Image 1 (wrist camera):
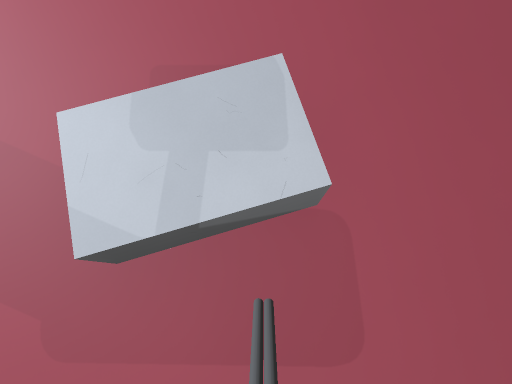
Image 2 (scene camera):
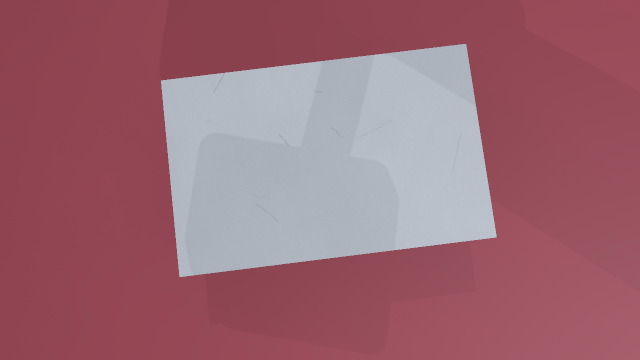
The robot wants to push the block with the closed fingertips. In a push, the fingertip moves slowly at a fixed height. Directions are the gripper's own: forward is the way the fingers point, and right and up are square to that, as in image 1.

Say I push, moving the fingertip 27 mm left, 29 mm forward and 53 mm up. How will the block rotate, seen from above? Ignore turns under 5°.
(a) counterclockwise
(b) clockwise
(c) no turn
c
